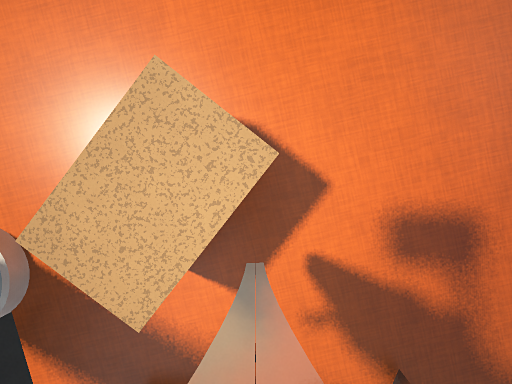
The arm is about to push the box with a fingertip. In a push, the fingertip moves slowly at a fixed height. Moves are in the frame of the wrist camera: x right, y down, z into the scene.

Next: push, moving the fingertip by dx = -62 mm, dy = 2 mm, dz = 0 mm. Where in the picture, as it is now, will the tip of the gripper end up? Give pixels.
[145, 277]

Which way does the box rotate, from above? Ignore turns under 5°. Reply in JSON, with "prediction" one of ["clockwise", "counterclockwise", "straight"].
{"prediction": "clockwise"}

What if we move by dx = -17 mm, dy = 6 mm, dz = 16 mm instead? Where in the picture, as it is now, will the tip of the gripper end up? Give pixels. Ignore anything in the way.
[228, 273]

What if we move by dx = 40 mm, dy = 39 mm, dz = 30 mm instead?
[313, 315]

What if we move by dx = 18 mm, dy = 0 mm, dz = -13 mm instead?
[289, 282]

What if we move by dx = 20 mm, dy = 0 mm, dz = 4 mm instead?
[289, 271]
